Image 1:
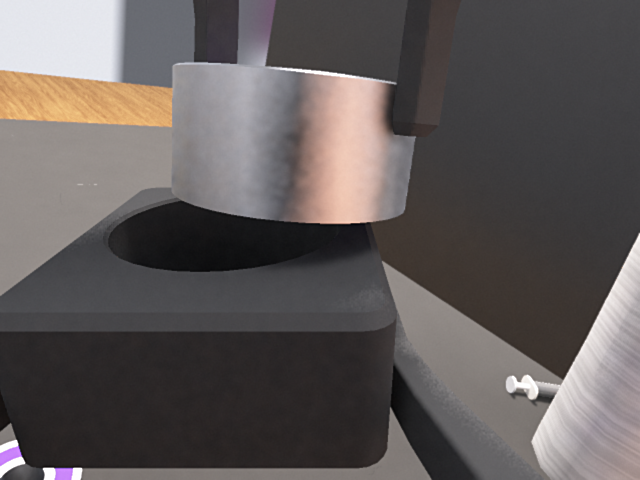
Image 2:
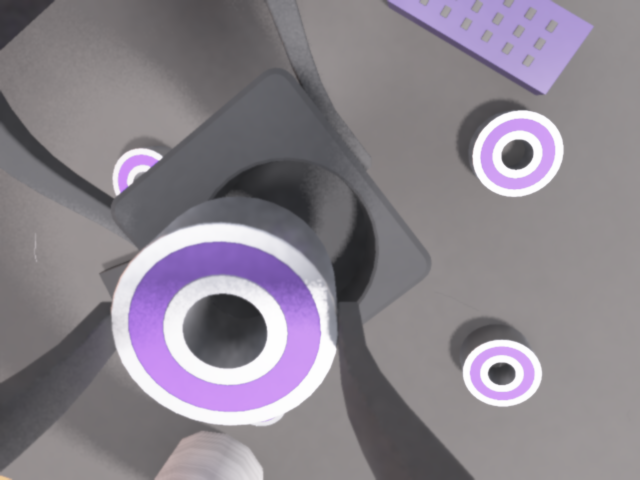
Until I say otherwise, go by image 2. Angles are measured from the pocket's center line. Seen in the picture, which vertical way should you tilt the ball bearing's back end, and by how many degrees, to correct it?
Up, 8°

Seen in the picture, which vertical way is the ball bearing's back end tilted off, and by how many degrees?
Down, 8°

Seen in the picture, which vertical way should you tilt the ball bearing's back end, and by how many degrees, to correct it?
Up, 8°

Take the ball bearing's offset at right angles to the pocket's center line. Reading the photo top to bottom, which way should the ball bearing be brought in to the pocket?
Toward the top

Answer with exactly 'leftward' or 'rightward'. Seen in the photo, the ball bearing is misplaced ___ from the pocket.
leftward
